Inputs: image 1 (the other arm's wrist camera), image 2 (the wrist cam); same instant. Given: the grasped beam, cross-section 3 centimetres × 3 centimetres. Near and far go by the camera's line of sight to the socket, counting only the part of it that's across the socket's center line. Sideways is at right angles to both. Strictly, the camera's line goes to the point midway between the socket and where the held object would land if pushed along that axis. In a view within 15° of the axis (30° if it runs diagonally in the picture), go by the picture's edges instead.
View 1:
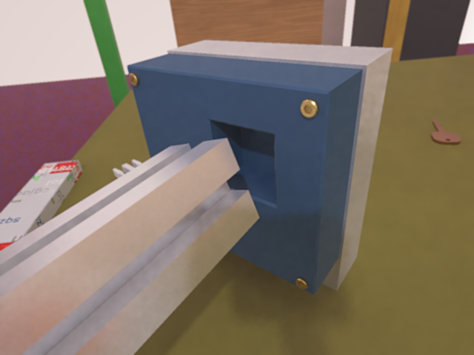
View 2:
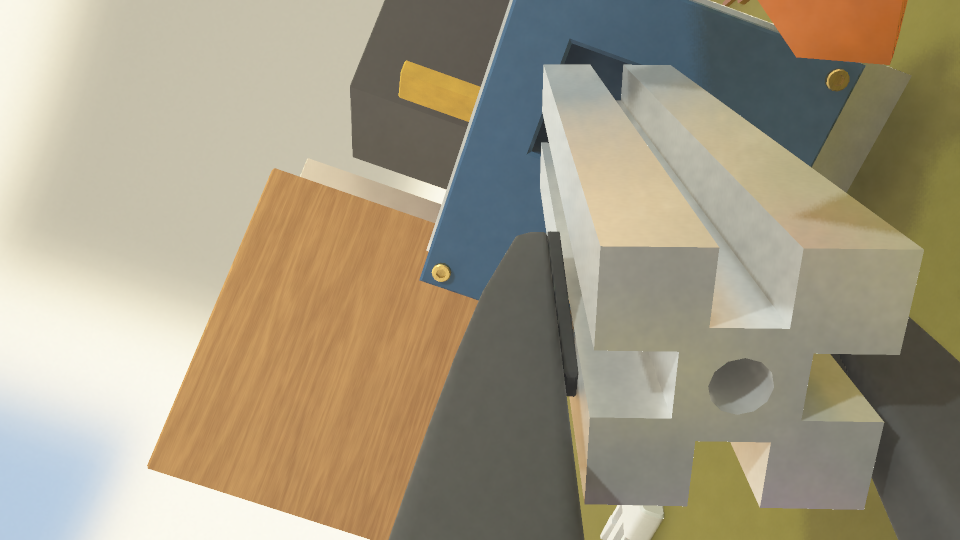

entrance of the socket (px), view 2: x=604, y=118
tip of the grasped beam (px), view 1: x=212, y=180
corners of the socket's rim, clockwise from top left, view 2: x=572, y=43, x=681, y=83, x=635, y=189, x=531, y=152

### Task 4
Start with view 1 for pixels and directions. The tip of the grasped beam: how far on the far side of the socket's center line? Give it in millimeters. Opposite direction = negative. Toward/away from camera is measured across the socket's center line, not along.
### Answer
-2.2

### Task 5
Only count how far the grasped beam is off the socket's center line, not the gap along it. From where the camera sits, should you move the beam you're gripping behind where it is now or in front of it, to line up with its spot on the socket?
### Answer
Behind
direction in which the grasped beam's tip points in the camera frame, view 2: [0.03, -0.38, 0.92]

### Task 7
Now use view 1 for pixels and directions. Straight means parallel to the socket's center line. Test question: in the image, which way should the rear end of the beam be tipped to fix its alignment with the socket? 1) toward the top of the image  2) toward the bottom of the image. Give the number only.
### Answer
1

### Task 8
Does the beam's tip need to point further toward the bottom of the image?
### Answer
Yes
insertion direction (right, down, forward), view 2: [0.08, -0.39, 0.92]
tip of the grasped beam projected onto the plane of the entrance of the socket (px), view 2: x=598, y=112
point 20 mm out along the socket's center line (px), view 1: x=207, y=187

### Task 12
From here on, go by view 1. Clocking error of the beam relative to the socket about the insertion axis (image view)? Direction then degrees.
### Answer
CCW 19 deg

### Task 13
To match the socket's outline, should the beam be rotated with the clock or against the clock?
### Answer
with
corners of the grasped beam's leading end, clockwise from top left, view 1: x=170, y=146, x=227, y=138, x=259, y=217, x=202, y=212
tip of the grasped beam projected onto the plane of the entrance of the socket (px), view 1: x=242, y=159

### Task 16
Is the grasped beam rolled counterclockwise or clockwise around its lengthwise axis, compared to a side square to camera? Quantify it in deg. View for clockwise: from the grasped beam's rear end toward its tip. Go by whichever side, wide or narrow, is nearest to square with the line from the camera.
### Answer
clockwise, 25°
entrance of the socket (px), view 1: x=241, y=163
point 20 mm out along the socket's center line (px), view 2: x=610, y=136
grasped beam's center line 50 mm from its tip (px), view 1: x=89, y=280
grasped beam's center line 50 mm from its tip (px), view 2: x=633, y=185
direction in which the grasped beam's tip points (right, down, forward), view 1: [0.59, -0.51, 0.63]
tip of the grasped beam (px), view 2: x=603, y=127

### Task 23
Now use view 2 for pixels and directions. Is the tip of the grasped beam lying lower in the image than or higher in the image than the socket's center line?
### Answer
higher

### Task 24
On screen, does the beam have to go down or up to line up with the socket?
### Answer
Down
